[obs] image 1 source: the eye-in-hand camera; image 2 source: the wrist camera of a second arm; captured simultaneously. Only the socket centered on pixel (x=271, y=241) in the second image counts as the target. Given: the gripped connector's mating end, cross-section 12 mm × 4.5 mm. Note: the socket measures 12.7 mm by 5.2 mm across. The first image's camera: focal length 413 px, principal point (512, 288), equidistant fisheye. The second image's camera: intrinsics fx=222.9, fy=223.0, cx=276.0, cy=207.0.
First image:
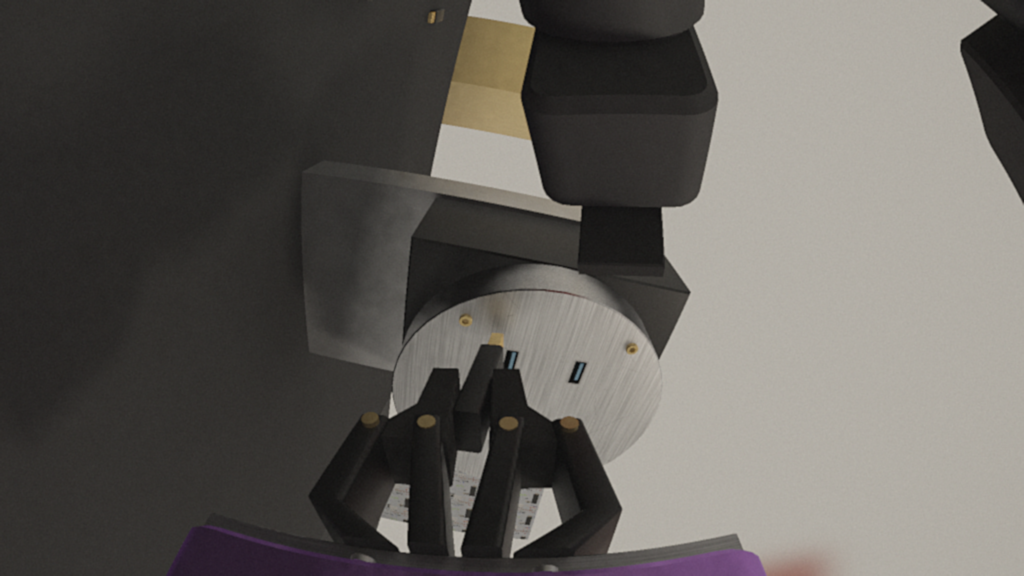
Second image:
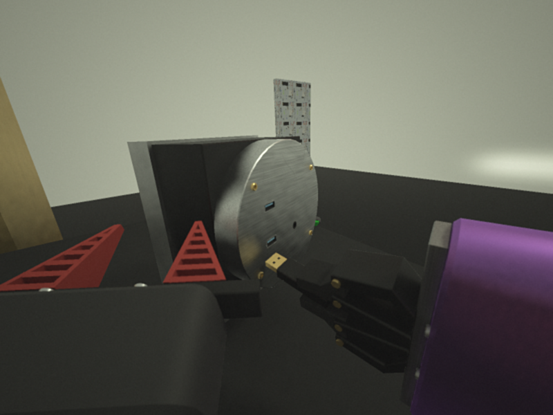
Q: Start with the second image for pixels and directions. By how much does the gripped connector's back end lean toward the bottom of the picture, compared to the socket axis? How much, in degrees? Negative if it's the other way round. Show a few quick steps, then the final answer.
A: Tip at (270, 259)
20 mm back along its center line: (292, 272)
If it were straight, that would be at (294, 266)
The difference has a component of 5.7 px toward the bottom of the picture
At about 1.47 px/mm, that's 5.7 / 1.47 = 3.9 mm
Its back end leans asin(3.9 / 20) = 11° that way, so its tip points toward the top of the picture
So: 11

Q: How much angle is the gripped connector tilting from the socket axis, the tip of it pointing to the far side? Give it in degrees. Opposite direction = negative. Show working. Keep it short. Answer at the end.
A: Tip at (270, 259)
20 mm back along its center line: (292, 272)
If it were straight, that would be at (294, 266)
The difference has a component of 0.1 px to the near side
At about 0.61 px/mm, that's 0.1 / 0.61 = 0.2 mm
Its back end leans asin(0.2 / 20) = 1° that way, so its tip points to the far side
So: 1

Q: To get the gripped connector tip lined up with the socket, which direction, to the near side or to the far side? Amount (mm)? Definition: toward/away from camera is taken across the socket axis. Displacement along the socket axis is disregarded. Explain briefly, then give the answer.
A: The second image: tip at (270, 259), socket at (271, 241)
The first image: tip at (497, 346), socket at (509, 362)
Let g be the gap along the axis, d the offset away from the second image's camera, and s the offset downward in the second image
s ≈ 13.2 mm
In the second image it looks 2.8 mm out along the axis: 0.85 g + 0.53 d - 0.02 s = 2.8
In the first image it looks -4.9 mm across the axis (right is positive): -0.71 d - 0.7 s = -4.9
Solving: g = 7.4 mm, d = -6.1 mm
So: Far side, 6.1 mm

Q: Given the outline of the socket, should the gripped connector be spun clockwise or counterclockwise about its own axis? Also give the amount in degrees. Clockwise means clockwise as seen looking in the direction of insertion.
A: Clockwise, 12°

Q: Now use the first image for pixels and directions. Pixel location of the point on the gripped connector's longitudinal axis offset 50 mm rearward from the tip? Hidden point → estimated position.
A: (467, 429)

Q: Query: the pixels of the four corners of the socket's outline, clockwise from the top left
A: (506, 349), (519, 351), (512, 374), (501, 372)

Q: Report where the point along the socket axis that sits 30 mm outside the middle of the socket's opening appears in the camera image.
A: (508, 413)

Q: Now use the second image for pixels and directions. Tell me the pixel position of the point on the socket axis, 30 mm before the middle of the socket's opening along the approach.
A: (305, 250)

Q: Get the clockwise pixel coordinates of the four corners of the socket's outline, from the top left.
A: (267, 241), (276, 235), (276, 240), (267, 247)

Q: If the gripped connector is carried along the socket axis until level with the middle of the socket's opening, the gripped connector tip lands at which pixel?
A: (262, 256)

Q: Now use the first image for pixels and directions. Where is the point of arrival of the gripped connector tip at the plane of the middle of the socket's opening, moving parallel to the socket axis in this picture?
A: (498, 335)
